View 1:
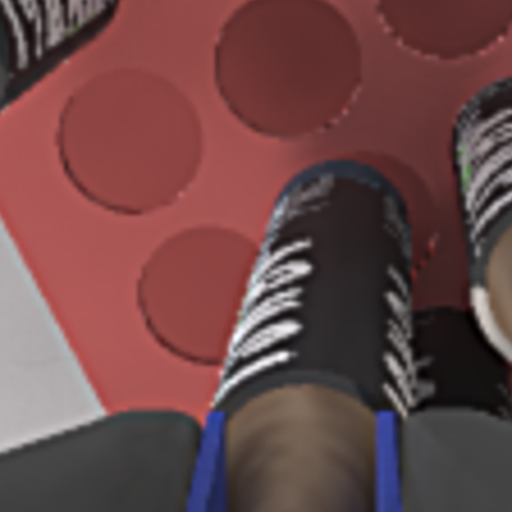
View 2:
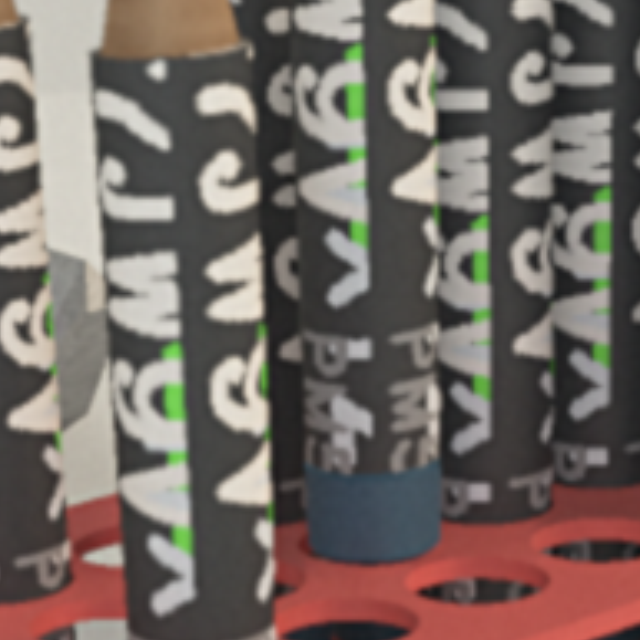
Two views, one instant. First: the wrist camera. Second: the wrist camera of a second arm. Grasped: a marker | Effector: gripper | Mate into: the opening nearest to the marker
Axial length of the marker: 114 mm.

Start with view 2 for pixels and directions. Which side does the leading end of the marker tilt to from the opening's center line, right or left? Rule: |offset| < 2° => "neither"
neither

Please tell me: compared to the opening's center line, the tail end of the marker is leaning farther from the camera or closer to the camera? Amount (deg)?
0°

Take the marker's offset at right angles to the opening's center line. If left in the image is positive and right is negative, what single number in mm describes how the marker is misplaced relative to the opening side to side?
-1.0 mm

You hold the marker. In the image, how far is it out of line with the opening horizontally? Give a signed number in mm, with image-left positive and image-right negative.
-1.0 mm

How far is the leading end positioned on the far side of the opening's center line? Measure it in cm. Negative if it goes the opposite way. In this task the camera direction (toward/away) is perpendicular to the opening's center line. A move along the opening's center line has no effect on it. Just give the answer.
-0.25
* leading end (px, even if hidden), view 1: (340, 227)
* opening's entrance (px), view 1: (364, 223)
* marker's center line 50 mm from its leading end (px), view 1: (323, 344)
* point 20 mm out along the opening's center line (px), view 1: (361, 263)
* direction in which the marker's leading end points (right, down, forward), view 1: [0.03, -0.31, 0.95]
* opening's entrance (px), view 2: (365, 542)
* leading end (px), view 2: (374, 547)
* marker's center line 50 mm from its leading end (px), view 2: (363, 115)
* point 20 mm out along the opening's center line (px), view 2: (361, 377)
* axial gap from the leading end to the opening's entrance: 0.01 cm
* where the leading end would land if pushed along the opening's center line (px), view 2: (374, 548)
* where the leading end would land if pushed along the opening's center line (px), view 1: (340, 226)

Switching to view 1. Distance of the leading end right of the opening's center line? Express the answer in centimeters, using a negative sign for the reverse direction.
-0.27

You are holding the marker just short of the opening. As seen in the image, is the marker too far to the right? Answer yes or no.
No

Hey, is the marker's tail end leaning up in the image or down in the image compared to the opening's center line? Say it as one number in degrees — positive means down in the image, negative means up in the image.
0
